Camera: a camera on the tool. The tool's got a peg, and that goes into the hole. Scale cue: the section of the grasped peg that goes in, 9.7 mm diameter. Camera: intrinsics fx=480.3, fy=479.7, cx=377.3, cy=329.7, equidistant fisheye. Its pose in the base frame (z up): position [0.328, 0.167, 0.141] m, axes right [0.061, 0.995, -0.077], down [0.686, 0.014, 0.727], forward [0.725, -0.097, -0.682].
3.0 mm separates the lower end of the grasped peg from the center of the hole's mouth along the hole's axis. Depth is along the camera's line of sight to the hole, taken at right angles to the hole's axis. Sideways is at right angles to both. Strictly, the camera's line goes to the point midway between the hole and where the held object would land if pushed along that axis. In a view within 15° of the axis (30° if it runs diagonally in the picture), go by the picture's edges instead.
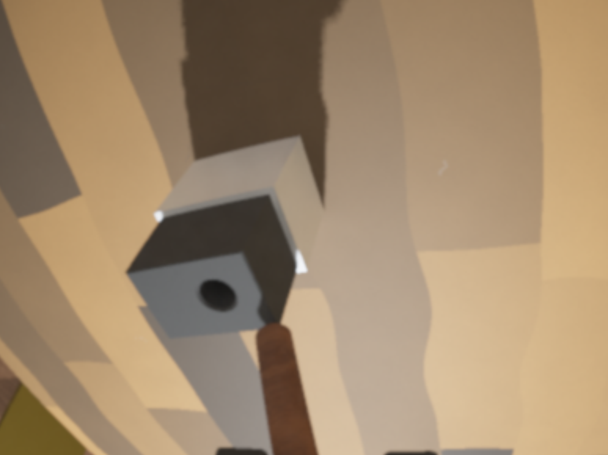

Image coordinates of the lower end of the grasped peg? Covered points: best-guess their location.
(273, 336)
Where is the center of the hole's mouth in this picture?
(216, 295)
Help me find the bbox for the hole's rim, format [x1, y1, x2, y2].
[198, 280, 235, 310]
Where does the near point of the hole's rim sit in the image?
(220, 282)
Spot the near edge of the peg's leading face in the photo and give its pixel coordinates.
(278, 323)
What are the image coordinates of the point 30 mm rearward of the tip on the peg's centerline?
(291, 434)
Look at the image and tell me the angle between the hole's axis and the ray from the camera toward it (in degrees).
48 deg
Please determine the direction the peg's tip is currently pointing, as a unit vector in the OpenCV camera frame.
[-0.27, -0.70, 0.66]
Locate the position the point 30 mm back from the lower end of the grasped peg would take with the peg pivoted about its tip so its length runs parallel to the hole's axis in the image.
(245, 437)
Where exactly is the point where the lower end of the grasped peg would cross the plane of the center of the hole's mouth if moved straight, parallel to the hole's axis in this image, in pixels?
(275, 328)
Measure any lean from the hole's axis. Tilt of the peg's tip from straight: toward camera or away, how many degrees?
Away, 9°
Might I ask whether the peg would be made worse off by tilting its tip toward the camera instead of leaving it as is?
No
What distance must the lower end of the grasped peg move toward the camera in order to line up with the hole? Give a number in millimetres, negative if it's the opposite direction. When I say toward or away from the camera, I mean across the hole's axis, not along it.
3.8
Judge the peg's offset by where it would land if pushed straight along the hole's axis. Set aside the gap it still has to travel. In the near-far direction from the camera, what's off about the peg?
It's too far from the camera.
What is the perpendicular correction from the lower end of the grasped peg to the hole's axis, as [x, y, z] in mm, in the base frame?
[-11.7, -13.3, 0.0]
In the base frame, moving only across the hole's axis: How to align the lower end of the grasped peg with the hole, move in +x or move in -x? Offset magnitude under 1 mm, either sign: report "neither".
-x
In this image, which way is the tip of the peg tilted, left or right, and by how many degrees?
Left, 18 degrees
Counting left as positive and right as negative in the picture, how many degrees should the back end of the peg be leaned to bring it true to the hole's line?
18°
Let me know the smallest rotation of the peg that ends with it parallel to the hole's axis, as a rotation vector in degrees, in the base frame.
[20, -1, 0]
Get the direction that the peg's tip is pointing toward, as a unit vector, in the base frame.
[-0.01, -0.34, -0.94]
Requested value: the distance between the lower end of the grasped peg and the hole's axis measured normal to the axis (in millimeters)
17.7 mm
